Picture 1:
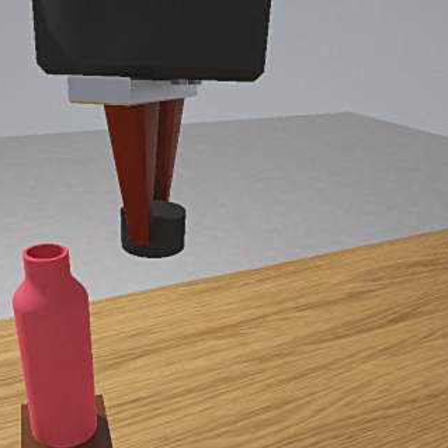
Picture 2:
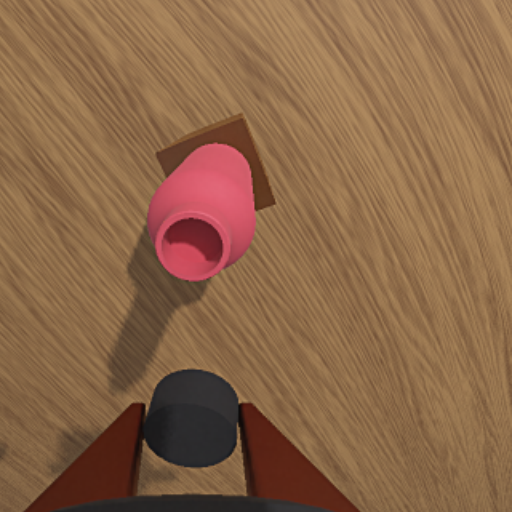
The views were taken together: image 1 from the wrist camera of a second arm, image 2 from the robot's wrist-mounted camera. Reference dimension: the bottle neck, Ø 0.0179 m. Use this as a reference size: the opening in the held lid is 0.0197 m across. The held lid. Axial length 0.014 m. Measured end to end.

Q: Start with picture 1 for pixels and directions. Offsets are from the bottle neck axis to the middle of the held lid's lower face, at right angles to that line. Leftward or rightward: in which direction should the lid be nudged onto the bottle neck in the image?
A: Leftward

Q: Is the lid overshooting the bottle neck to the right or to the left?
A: right

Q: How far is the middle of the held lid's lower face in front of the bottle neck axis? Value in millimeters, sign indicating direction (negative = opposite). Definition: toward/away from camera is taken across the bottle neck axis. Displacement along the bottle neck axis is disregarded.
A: 12

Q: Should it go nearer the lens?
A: No
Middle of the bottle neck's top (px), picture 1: (45, 251)
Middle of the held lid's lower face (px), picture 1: (153, 245)
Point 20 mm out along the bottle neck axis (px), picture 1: (39, 201)
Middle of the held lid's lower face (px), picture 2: (195, 402)
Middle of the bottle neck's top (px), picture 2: (192, 247)
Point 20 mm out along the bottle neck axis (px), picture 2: (179, 284)
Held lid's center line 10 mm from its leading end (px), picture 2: (191, 428)
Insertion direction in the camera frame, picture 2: [0.12, -0.51, 0.85]
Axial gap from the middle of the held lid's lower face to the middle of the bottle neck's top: 6 mm
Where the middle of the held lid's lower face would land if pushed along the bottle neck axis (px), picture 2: (197, 388)
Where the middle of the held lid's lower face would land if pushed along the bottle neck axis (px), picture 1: (152, 260)

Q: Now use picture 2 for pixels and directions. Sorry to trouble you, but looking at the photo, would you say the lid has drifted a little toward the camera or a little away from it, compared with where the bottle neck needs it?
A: away

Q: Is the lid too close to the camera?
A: No.
